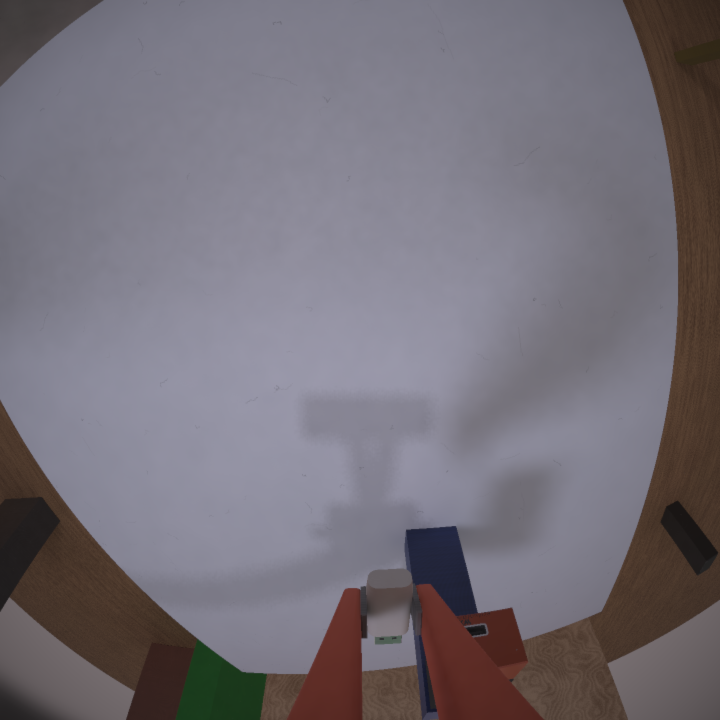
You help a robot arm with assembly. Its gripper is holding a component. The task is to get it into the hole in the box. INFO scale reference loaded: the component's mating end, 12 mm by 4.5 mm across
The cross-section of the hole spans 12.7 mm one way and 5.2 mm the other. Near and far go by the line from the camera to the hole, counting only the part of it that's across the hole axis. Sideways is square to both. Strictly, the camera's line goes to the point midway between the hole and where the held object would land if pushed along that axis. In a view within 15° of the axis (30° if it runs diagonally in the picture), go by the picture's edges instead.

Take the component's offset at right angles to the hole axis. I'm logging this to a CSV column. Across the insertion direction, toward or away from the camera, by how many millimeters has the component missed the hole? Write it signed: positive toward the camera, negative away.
18
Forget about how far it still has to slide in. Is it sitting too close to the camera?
Yes
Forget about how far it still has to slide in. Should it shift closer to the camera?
No
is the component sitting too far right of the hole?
no
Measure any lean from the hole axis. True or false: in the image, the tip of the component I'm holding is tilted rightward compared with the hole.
True
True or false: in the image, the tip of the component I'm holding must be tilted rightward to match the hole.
False
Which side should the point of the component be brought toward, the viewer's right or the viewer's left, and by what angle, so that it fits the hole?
The viewer's left, 2°
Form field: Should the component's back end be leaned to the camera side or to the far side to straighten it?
The back end should be leaned 5° to the camera side.
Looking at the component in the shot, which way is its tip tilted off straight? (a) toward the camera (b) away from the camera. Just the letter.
a
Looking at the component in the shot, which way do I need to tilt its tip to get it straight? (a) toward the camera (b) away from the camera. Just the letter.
b
